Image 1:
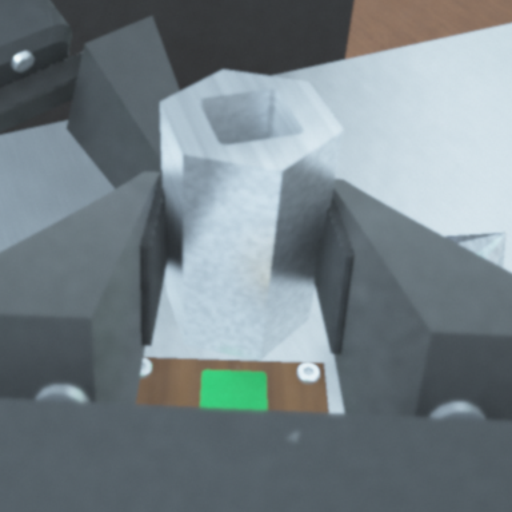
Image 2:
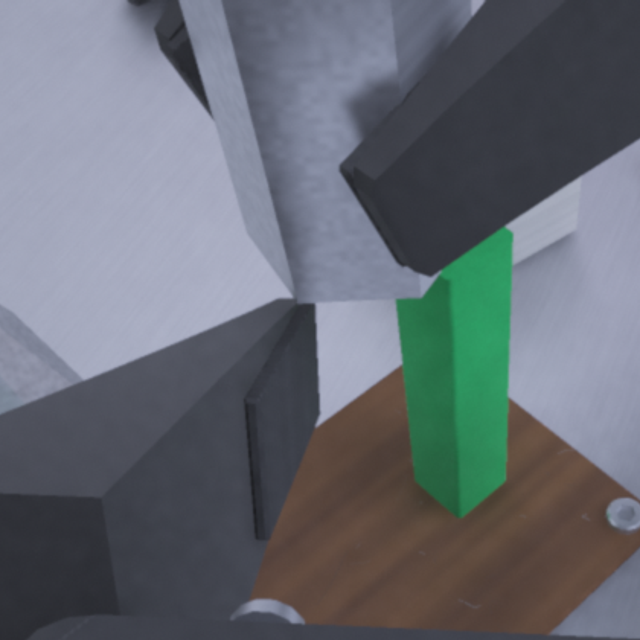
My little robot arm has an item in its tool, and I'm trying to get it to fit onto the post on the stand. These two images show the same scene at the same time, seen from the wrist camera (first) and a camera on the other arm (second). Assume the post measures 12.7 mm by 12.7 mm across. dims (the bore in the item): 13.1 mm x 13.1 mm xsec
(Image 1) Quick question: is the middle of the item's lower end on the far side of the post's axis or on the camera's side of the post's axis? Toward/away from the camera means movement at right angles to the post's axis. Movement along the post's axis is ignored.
Far side
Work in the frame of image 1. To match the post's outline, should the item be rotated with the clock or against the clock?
with
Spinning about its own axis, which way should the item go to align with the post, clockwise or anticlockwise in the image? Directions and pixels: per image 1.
It should go clockwise.
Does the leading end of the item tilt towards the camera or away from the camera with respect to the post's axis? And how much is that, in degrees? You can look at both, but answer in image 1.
Towards, 1 deg
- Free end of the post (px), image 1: (233, 397)
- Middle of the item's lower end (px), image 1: (236, 305)
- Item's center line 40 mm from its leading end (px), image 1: (248, 131)
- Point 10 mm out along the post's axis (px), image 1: (235, 366)
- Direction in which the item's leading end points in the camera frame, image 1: [-0.01, 0.71, 0.71]
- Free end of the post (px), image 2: (450, 234)
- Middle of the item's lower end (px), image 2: (362, 229)
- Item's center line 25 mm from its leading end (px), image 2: (332, 43)
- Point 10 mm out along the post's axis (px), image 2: (448, 176)
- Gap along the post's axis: 10.3 mm
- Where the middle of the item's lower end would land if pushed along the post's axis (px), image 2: (371, 288)
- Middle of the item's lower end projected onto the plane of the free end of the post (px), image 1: (234, 338)
